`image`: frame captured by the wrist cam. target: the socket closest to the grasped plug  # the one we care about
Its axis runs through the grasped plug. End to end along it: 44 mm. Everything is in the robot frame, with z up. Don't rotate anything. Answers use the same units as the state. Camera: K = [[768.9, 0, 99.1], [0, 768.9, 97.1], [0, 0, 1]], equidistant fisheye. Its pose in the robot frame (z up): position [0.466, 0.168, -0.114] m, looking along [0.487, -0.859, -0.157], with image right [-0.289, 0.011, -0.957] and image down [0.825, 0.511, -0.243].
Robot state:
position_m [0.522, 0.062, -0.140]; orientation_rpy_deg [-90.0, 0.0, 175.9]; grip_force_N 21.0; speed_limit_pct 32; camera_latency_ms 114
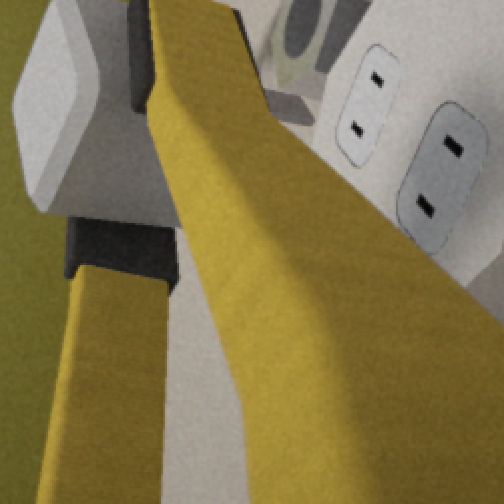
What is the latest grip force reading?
21.0 N
